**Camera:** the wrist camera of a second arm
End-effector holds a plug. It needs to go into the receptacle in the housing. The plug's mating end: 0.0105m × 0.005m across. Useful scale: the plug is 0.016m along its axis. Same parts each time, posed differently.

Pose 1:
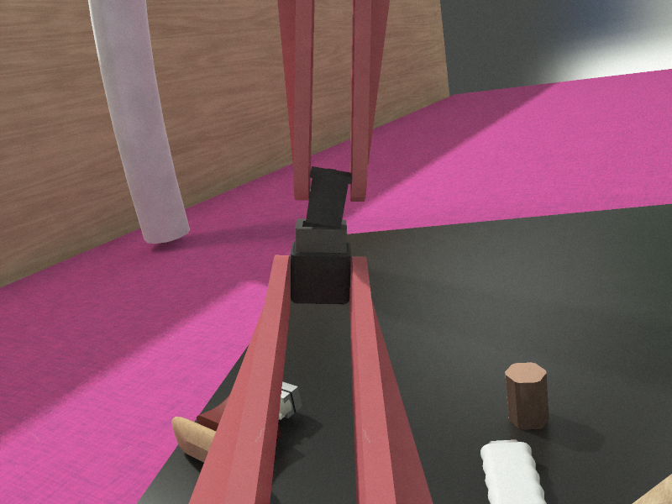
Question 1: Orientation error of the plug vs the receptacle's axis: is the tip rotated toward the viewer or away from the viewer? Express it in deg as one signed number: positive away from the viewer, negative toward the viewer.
1

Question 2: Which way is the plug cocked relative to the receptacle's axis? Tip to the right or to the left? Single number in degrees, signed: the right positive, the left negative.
-8
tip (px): [323, 223]

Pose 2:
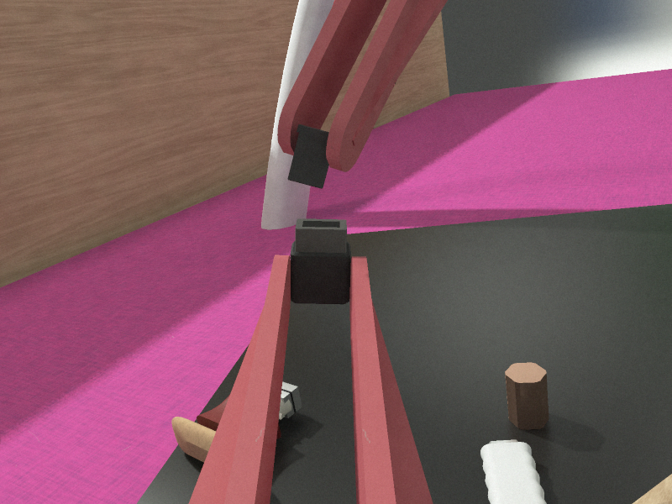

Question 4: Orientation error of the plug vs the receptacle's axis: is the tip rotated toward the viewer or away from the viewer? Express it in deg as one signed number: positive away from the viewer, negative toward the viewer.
-6

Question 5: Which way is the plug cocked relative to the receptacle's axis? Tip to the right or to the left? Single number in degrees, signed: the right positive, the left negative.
-14
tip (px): [305, 183]

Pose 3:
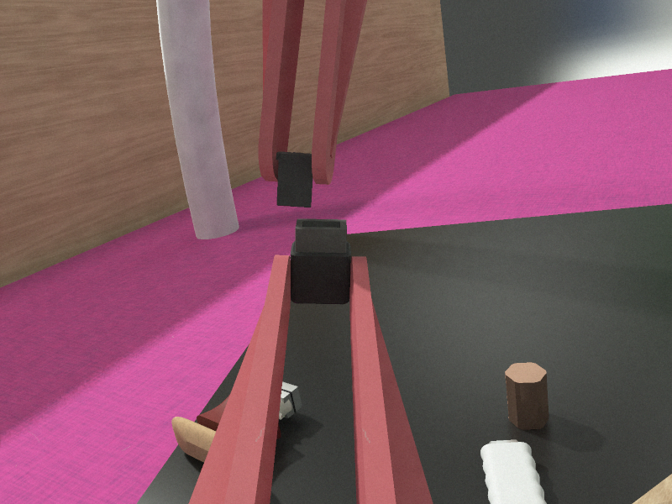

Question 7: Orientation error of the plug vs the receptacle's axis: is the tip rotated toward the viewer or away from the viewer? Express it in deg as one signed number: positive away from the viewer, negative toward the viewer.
-5

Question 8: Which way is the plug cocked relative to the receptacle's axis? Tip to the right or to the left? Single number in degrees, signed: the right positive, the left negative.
-3
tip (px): [294, 205]

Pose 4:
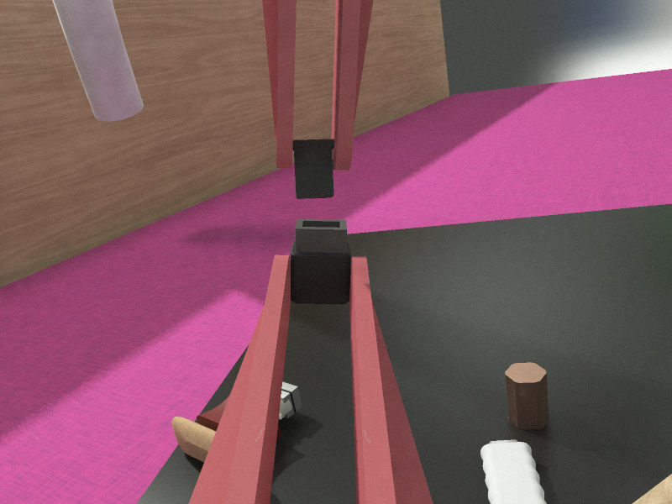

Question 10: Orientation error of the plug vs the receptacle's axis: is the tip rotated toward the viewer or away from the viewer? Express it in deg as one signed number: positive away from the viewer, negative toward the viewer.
-20

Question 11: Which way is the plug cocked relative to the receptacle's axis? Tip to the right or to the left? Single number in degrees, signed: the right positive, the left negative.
3
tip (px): [314, 197]

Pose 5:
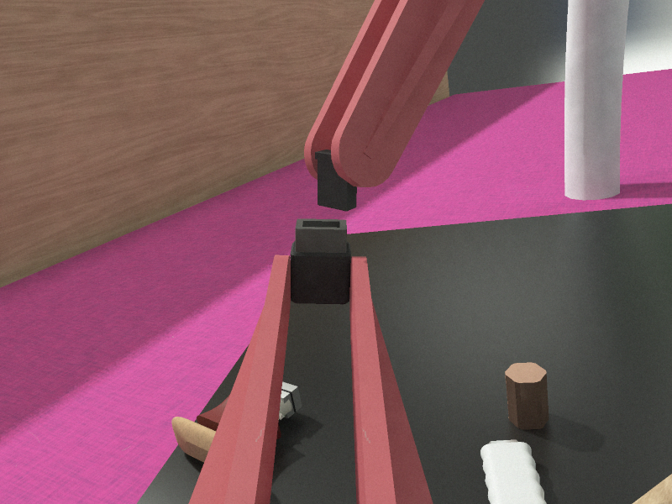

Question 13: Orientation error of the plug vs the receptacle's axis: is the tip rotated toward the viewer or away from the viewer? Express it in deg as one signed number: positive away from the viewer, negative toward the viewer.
0

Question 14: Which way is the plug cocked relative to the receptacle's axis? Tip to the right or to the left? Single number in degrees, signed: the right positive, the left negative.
1
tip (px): [336, 206]

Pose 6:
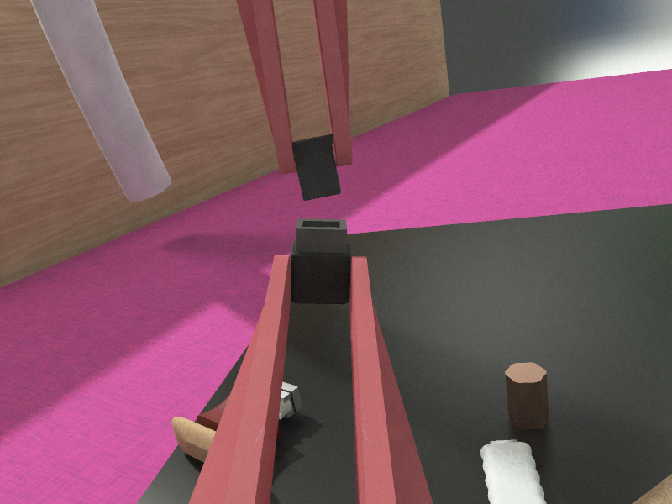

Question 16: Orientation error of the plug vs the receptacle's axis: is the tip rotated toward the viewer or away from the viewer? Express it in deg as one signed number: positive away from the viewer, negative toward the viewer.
-5

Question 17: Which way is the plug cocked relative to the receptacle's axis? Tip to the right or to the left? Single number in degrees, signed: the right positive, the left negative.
13
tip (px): [322, 195]

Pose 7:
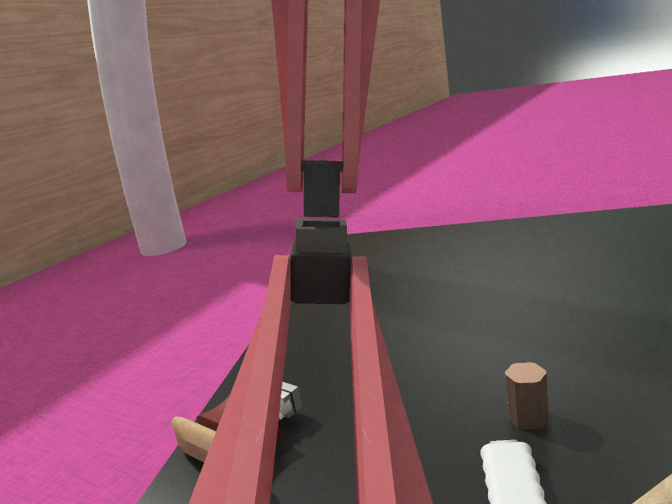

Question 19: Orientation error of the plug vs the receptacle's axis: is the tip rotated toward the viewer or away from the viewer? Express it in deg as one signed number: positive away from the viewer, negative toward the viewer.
0

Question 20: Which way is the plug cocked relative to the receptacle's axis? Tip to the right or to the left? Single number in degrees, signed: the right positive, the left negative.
0
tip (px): [321, 214]

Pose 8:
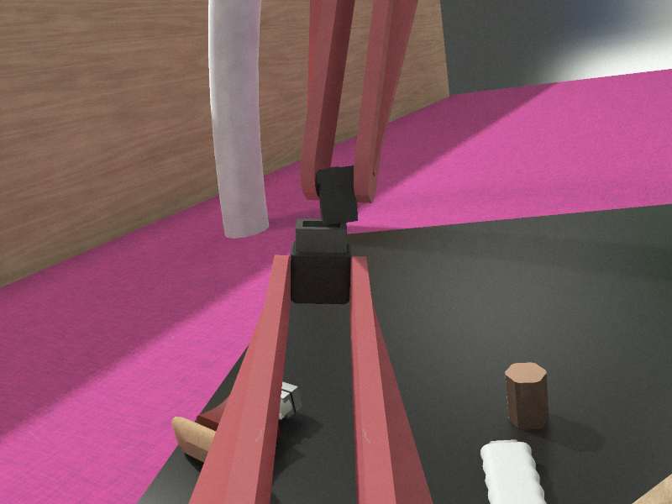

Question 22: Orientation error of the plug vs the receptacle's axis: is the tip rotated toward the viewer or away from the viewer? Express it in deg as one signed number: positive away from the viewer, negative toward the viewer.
8

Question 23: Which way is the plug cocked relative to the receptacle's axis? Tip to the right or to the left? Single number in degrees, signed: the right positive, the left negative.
5
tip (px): [339, 220]
